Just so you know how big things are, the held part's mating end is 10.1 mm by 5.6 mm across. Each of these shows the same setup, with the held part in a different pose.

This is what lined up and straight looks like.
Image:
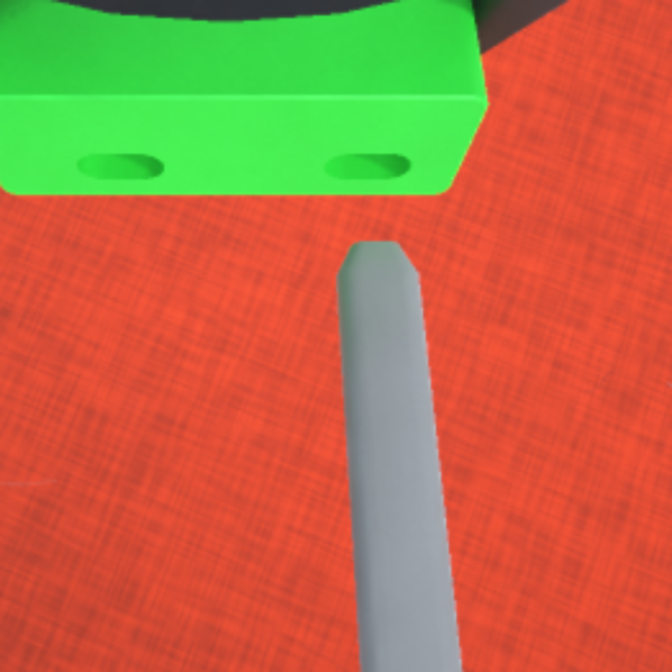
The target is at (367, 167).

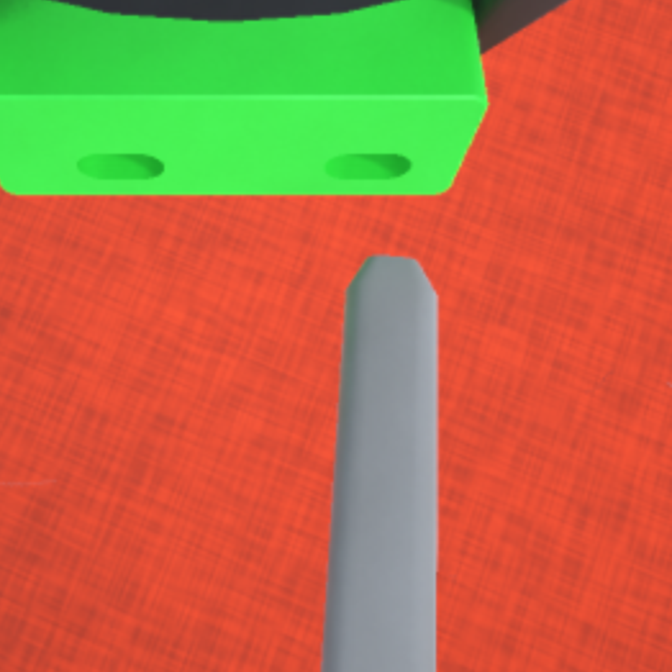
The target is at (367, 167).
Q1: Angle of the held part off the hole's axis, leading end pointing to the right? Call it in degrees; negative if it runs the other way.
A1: 6

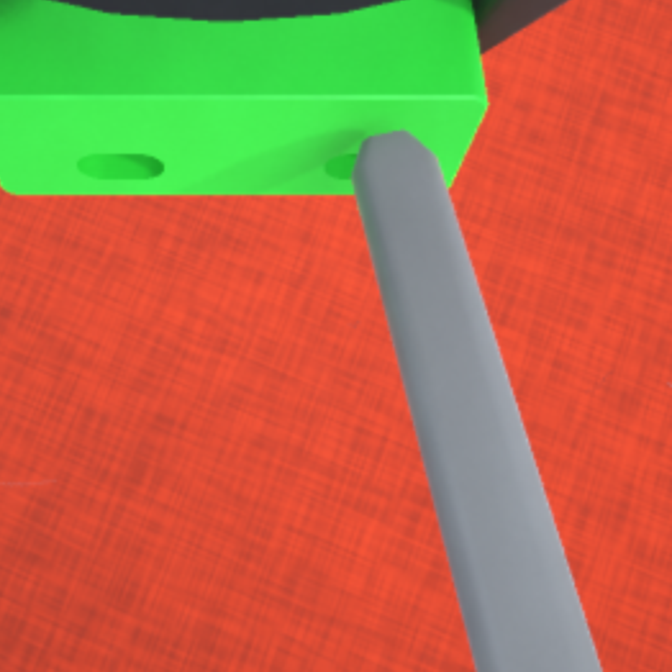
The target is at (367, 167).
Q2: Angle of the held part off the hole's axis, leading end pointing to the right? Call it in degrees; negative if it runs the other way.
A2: -9

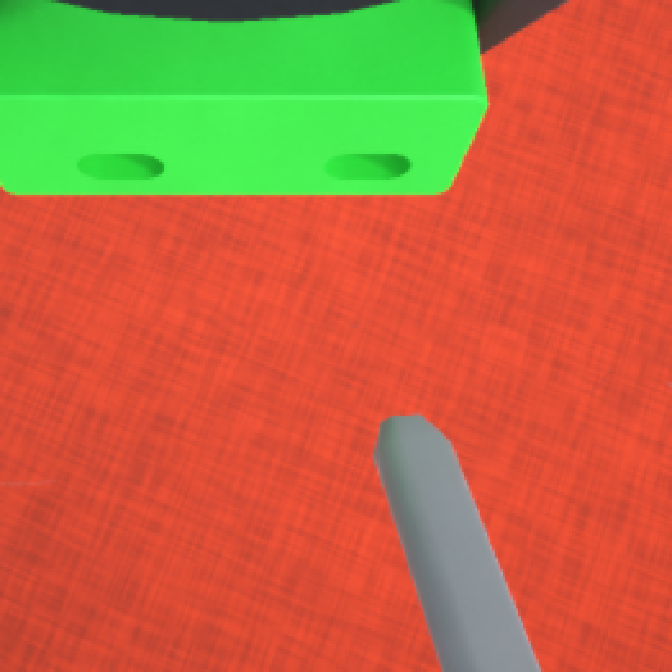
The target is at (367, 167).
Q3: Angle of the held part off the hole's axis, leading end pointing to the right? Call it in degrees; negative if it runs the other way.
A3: -13

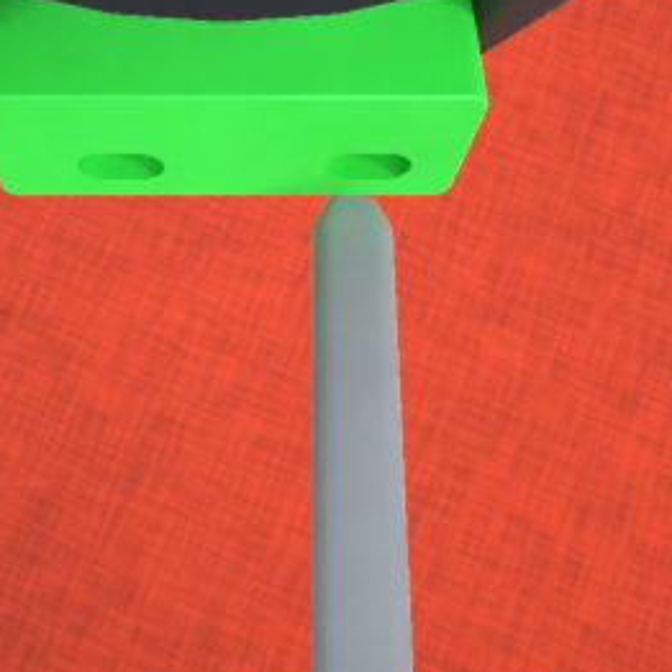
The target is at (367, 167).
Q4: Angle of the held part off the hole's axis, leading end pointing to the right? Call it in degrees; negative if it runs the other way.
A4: 3

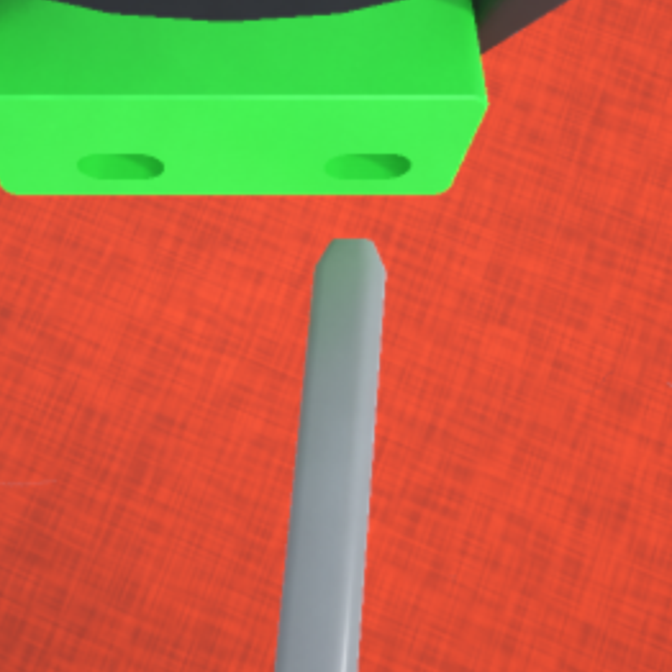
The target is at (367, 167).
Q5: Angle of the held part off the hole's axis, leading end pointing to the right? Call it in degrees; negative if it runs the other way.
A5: 9

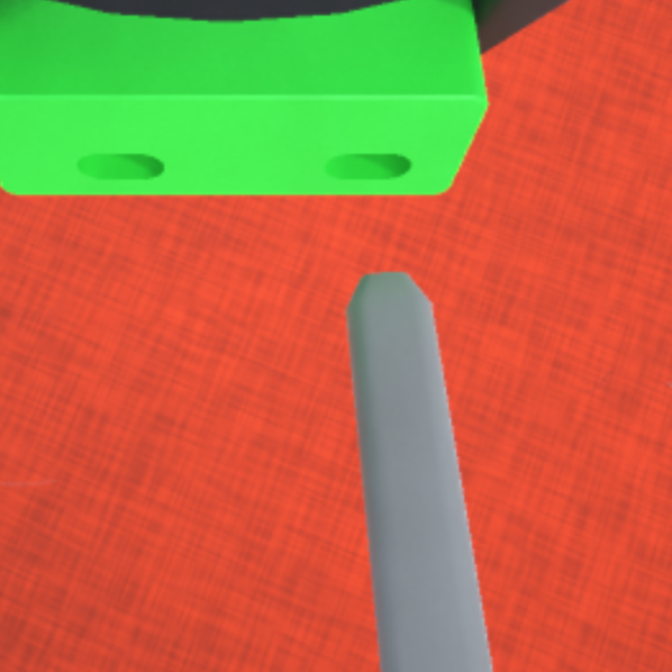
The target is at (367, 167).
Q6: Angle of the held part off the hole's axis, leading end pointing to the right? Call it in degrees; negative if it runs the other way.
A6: -2

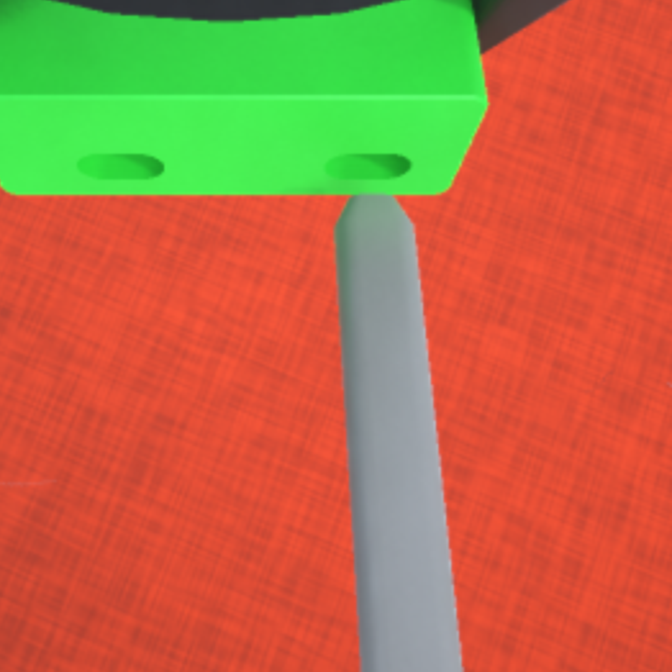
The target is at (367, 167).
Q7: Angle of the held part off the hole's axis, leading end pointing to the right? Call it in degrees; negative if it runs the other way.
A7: 0
